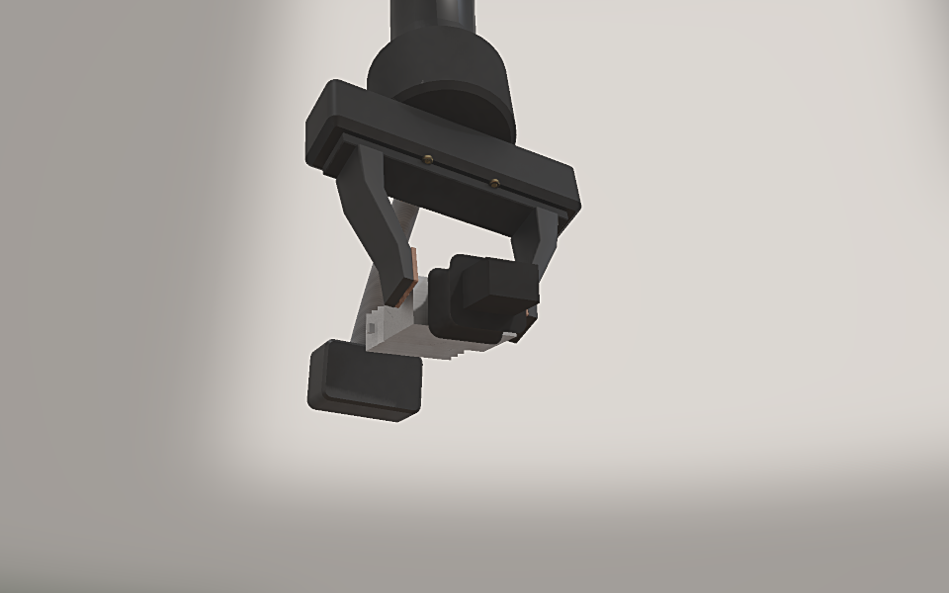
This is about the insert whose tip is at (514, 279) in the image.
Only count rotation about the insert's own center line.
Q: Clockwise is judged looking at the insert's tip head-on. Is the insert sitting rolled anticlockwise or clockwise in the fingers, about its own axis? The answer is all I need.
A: Anticlockwise

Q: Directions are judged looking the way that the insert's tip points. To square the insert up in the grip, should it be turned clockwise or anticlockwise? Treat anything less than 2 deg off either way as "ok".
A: Anticlockwise

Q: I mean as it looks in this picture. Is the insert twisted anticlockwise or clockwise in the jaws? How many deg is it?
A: 9 deg anticlockwise
